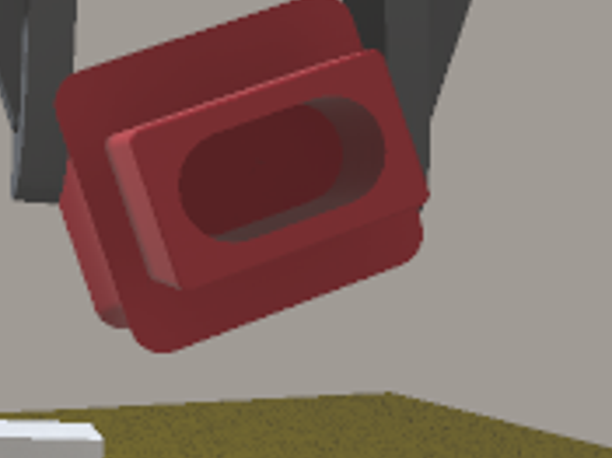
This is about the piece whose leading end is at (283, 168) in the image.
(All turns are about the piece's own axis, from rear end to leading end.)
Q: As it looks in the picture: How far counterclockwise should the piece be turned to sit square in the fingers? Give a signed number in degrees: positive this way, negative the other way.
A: -23.8

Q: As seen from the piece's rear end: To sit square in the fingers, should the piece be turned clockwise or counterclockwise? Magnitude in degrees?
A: 23.8° counterclockwise

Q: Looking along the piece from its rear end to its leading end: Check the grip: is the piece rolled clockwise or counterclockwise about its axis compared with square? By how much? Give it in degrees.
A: 23.8° clockwise

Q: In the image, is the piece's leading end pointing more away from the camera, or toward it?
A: toward

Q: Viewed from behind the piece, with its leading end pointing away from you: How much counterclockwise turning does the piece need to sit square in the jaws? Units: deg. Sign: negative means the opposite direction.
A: 23.8
